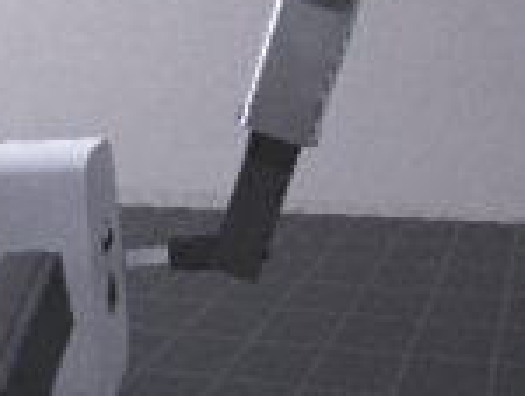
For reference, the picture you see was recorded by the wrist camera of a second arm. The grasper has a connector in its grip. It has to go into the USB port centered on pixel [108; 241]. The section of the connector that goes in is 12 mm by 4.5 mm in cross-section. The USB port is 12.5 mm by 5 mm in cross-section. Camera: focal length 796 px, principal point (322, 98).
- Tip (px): (129, 259)
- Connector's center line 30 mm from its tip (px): (237, 249)
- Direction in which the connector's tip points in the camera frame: [-1.00, 0.09, -0.02]
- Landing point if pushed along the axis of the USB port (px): (112, 260)
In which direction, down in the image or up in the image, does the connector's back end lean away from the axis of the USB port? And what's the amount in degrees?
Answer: Up, 2 deg
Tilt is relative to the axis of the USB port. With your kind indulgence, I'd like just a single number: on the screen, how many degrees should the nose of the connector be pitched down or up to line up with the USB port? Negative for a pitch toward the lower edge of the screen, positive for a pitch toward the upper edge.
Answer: +2°
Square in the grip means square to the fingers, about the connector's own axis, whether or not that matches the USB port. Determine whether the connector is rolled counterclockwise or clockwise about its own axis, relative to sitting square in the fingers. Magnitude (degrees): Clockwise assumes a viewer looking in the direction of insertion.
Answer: Can't tell exactly from this view: probably between 31 deg clockwise and 7 deg counterclockwise. I'd look again from closer, or from another side.
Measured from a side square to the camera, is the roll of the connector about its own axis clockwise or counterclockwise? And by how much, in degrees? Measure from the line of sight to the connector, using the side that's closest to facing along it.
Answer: Can't tell exactly from this view: probably between 35 deg clockwise and 3 deg counterclockwise. I'd look again from closer, or from another side.
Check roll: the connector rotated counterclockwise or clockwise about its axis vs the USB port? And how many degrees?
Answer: Can't tell exactly from this view: probably between 49 deg clockwise and 12 deg clockwise. A closer look or another angle would help.
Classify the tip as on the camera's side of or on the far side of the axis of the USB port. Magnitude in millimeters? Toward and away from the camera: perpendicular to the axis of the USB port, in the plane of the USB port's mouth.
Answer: Hard to tell from this view: probably between 6.0 mm to the camera's side and 10.0 mm to the far side. I'd look again from closer, or from another side.
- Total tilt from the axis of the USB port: 3 deg
